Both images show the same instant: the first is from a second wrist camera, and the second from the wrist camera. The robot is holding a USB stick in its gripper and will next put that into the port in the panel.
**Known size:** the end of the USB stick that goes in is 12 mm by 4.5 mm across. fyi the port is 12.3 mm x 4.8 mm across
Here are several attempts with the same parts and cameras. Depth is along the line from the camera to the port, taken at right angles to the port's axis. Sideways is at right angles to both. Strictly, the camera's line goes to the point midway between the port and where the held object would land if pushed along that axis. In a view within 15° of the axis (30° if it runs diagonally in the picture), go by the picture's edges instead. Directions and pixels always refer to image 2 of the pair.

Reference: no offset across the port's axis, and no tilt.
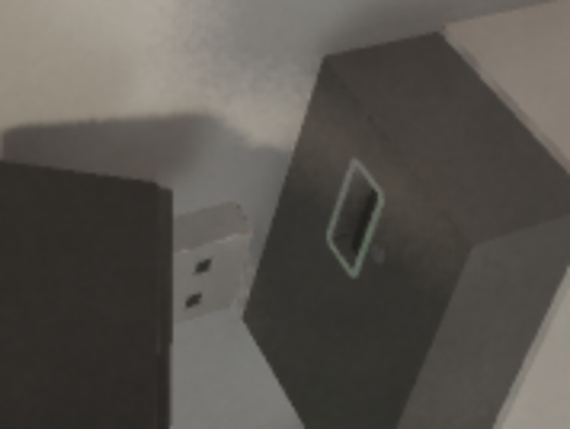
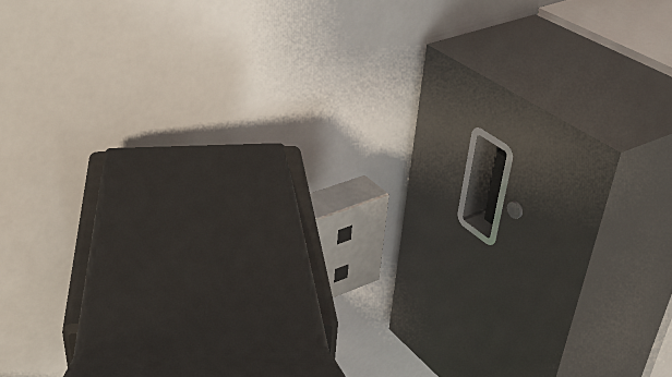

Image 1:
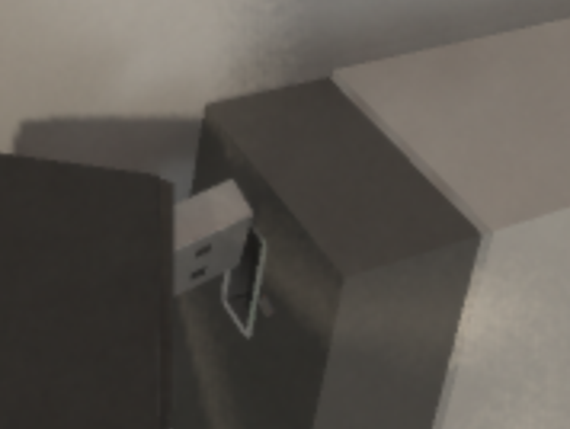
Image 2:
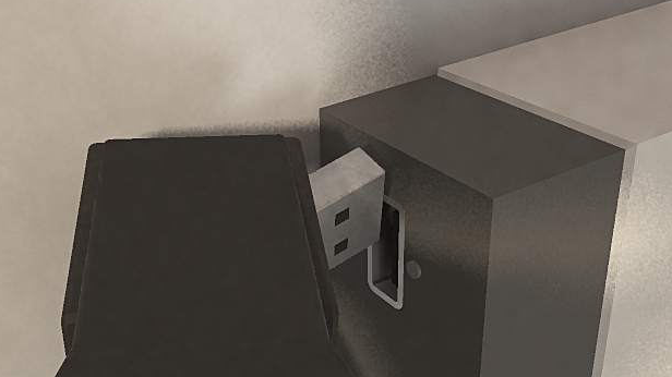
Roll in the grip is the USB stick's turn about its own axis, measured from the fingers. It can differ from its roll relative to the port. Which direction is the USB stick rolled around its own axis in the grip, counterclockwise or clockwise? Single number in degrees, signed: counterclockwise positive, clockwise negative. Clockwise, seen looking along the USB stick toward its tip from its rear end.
-11

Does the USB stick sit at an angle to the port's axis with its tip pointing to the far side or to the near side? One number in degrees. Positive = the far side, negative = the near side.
-7

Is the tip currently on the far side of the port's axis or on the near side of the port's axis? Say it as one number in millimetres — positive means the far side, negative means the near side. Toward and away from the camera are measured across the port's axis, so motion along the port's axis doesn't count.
-5

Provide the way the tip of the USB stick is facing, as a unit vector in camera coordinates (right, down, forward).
[0.84, -0.46, 0.28]

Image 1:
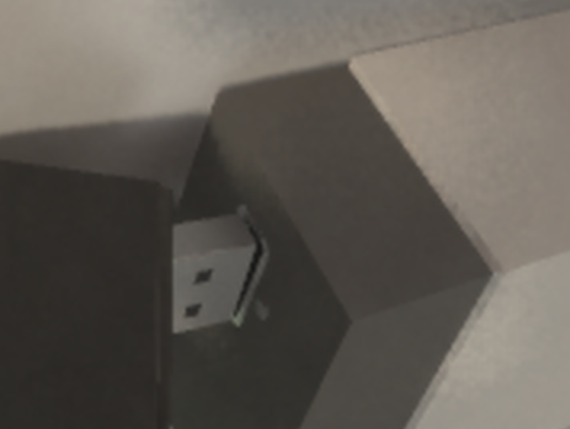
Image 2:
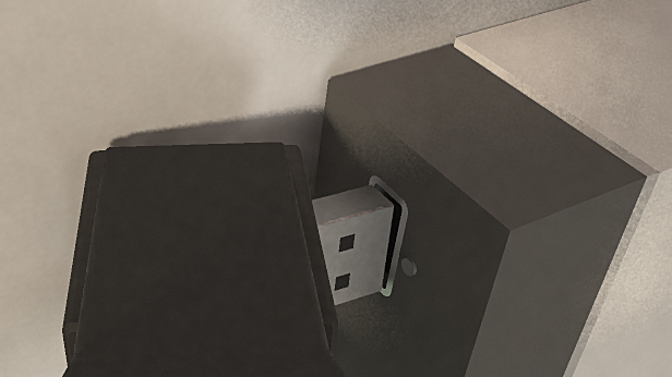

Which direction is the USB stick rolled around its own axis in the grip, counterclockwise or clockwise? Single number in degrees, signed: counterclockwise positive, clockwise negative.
0

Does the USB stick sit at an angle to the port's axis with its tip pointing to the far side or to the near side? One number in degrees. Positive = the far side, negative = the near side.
-1

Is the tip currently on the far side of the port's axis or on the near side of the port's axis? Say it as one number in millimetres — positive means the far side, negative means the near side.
0

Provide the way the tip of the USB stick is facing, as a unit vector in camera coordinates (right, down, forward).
[0.91, -0.23, 0.35]

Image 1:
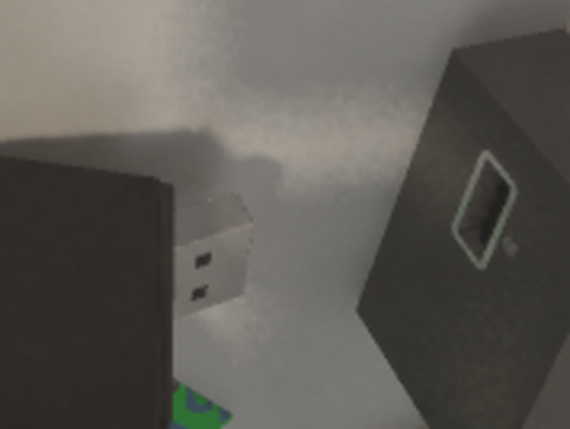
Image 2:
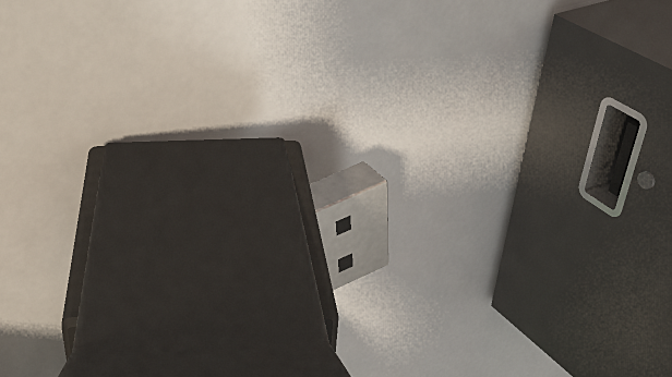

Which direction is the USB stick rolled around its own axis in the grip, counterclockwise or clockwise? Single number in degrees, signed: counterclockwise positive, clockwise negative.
0

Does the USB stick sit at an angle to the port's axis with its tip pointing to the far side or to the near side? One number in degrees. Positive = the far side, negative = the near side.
-6

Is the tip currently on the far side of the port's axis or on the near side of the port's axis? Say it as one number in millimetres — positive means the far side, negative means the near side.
3

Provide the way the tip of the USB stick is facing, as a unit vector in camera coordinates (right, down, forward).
[0.89, -0.37, 0.27]

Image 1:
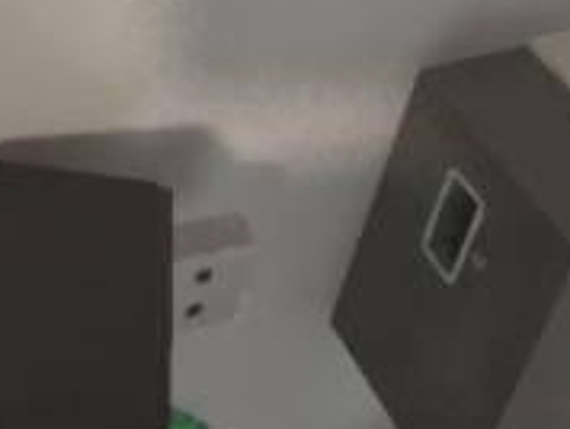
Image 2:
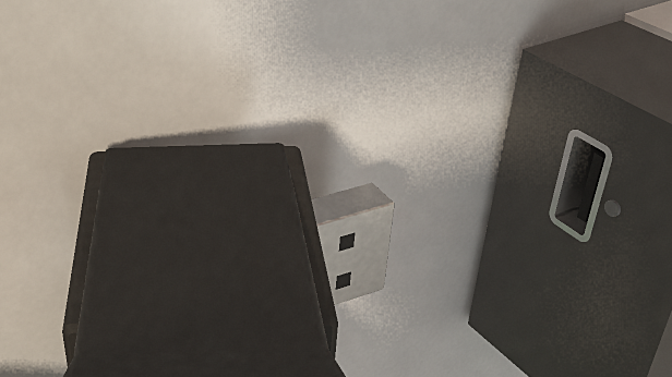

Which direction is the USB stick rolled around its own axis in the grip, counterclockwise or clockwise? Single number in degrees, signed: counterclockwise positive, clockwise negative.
0

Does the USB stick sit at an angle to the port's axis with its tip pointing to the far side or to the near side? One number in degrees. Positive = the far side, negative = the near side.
-3

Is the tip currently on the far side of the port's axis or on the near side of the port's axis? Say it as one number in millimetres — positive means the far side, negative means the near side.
-1

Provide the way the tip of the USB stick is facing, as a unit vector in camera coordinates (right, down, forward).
[0.92, -0.24, 0.32]

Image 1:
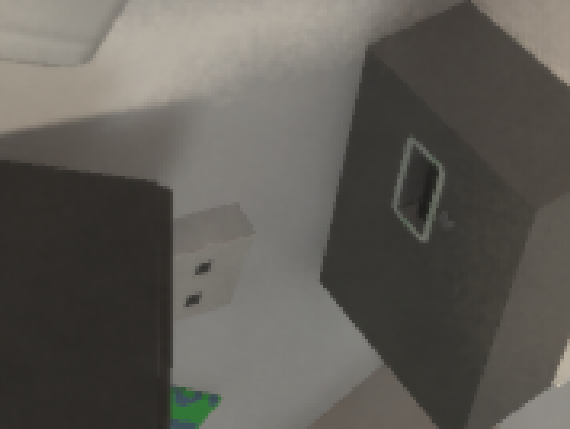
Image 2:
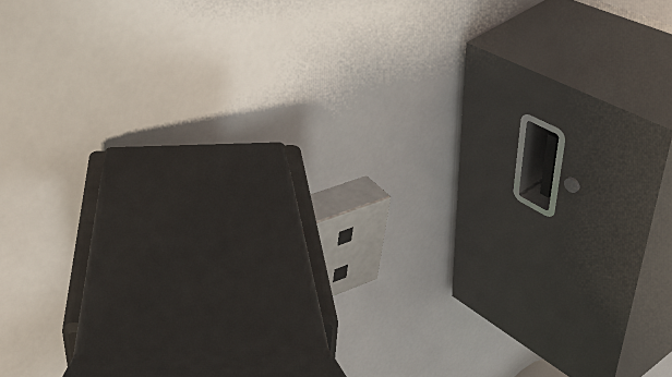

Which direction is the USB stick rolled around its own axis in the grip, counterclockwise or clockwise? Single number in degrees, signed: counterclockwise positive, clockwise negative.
-3

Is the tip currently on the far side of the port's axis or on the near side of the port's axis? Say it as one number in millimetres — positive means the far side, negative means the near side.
-6

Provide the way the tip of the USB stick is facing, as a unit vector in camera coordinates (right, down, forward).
[0.88, -0.28, 0.38]
